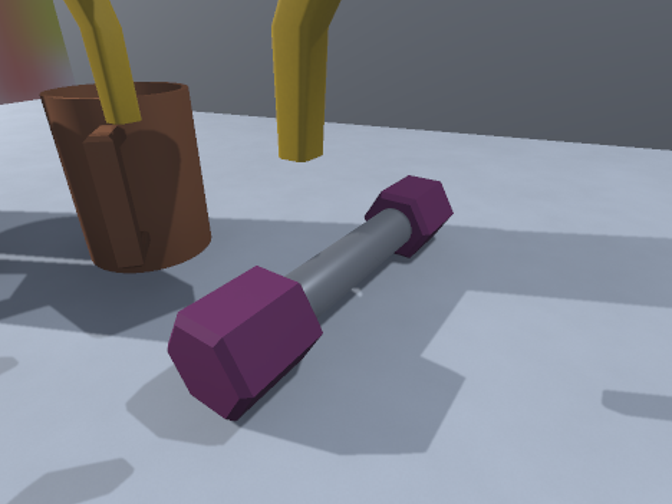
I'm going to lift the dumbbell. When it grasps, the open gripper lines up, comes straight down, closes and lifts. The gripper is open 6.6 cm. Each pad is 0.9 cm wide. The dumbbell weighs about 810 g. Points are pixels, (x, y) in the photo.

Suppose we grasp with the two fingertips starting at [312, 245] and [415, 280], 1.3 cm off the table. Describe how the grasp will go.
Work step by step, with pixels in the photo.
Way in: clear.
The fingers overlap it by 1.8 cm from their tips.
Width at the pads: 2.3 cm
Once gripped, the pads press on it head-on.
Weight: about 810 g
Center of mass: [348, 261], 1.2 cm horizontally from the middle of where it's gripped
The pads can hold that.
Answer: It's held firmly, and lifts cleanly.
